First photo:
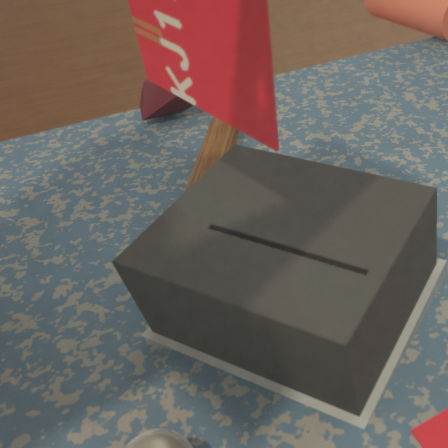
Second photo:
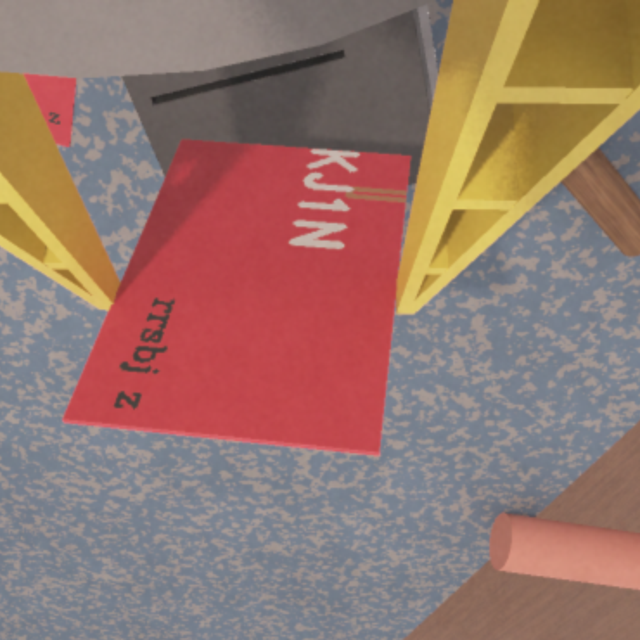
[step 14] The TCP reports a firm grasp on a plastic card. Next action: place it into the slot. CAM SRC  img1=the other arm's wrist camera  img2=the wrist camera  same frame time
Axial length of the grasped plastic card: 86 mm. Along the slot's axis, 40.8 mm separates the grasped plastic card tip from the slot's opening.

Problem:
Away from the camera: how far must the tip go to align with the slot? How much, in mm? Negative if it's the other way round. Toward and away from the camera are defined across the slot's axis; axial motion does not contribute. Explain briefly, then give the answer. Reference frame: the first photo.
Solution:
The first photo: tip at (207, 112), slot at (283, 247)
The second photo: tip at (294, 148), slot at (245, 78)
Let g be the gap along the axis, d the offset away from the first photo's camera, and s the offset to the right in the first photo
s ≈ -9.4 mm
In the first photo it looks 39.0 mm out along the axis: 0.73 g + 0.68 d + 0.03 s = 39.0
In the second photo it looks 15.4 mm across the axis (right is positive): 0.98 d - 0.2 s = 15.4
Solving: g = 41.0 mm, d = 13.8 mm
Answer: -13.8

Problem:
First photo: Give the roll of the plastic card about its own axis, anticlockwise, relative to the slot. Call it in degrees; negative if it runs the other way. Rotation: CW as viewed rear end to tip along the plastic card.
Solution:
-15
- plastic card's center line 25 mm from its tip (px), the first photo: (190, 14)
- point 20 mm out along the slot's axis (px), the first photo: (269, 195)
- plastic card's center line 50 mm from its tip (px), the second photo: (256, 292)
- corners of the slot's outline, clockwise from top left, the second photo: (151, 97), (342, 50), (343, 58), (154, 104)
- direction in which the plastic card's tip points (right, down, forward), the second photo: [0.13, -0.77, 0.63]
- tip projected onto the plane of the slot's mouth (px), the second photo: (307, 76)
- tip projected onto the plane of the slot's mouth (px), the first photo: (244, 227)

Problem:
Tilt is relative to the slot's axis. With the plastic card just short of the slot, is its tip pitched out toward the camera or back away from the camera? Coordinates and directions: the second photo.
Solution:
Out toward the camera

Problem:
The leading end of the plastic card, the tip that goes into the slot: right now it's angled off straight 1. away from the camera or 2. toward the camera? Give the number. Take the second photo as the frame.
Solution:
2

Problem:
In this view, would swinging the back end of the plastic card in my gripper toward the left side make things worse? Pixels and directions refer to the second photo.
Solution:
Yes

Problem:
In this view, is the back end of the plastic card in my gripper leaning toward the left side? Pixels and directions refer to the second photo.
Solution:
Yes

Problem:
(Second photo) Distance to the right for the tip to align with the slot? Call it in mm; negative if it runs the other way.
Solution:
-15.9

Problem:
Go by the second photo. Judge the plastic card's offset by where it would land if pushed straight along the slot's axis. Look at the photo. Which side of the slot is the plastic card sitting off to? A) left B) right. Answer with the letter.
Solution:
B
